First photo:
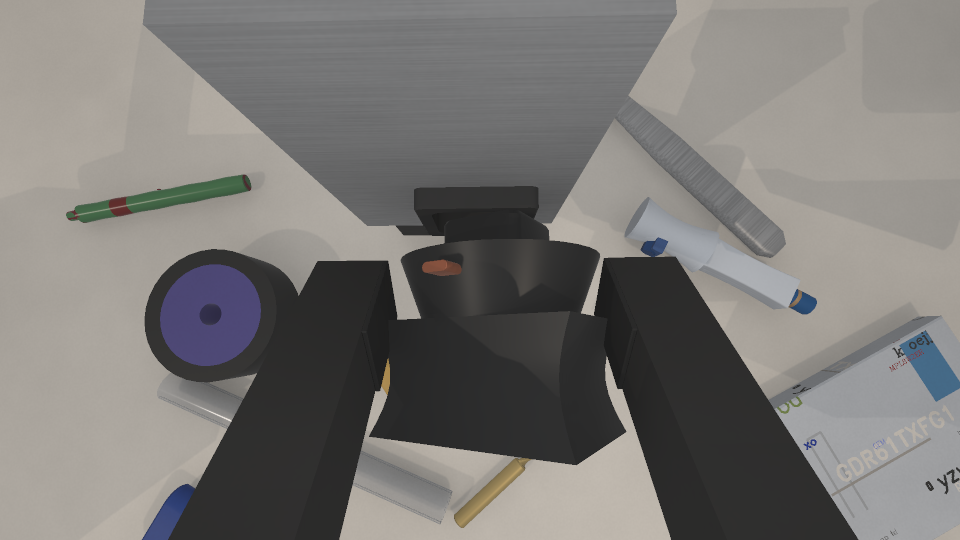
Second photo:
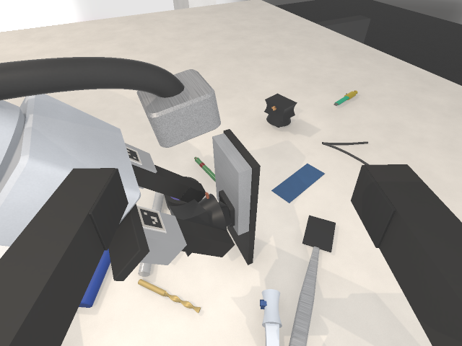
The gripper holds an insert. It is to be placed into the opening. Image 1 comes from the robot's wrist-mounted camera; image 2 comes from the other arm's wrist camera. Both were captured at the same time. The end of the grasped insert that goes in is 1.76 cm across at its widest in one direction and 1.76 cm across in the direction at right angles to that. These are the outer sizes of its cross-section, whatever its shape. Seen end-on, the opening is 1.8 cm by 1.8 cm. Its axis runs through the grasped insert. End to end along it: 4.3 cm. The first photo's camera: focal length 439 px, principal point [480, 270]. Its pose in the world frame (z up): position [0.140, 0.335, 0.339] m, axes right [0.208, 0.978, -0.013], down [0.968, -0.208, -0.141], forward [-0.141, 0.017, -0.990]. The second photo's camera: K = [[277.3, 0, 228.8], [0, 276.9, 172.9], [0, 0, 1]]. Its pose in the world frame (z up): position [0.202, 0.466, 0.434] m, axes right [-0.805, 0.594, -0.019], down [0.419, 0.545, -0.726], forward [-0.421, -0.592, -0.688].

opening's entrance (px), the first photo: [477, 223]
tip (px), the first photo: [497, 224]
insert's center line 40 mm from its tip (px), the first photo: [500, 419]
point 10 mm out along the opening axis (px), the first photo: [477, 269]
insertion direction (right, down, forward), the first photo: [-0.01, -0.99, 0.14]
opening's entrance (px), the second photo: [224, 209]
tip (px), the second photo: [226, 212]
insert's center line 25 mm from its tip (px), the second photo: [198, 222]
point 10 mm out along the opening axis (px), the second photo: [213, 213]
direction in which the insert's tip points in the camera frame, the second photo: [0.91, -0.27, 0.32]
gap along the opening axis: 0.5 mm
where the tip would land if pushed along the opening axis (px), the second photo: [226, 212]
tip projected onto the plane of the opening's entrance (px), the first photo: [497, 222]
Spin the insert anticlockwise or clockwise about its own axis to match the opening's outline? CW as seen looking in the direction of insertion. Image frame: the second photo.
clockwise
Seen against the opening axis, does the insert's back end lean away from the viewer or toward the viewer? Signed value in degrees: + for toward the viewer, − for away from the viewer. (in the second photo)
1
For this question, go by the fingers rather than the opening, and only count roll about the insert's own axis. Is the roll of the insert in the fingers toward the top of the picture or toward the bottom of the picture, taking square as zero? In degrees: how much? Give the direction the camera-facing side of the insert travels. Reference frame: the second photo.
up, 31 deg
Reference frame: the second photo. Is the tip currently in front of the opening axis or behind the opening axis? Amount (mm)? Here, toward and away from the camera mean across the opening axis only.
in front, 3.1 mm
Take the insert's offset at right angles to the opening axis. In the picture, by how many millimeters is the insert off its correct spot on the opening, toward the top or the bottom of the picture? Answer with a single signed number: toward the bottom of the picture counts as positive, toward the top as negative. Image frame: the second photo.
+3.2 mm
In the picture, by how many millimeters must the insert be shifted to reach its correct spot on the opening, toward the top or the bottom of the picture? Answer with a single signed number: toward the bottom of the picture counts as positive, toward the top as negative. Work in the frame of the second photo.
-3.2 mm
